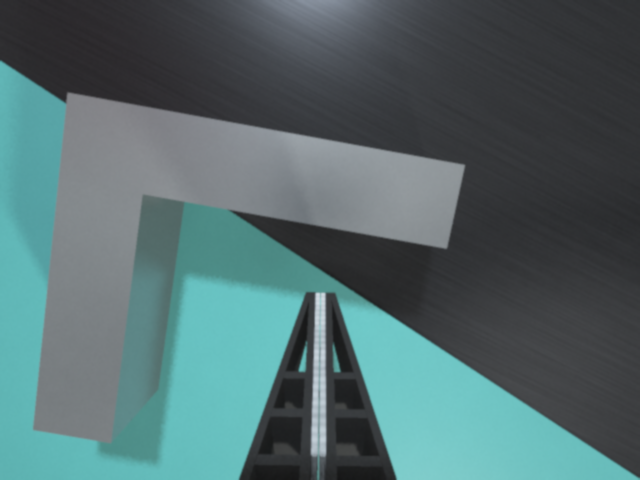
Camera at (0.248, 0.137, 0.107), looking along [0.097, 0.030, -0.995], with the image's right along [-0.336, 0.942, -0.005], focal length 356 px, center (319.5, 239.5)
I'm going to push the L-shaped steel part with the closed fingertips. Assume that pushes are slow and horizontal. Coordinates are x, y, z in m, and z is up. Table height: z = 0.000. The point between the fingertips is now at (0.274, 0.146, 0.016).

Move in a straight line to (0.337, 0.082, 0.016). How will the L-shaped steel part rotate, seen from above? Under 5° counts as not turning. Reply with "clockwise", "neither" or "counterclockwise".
clockwise
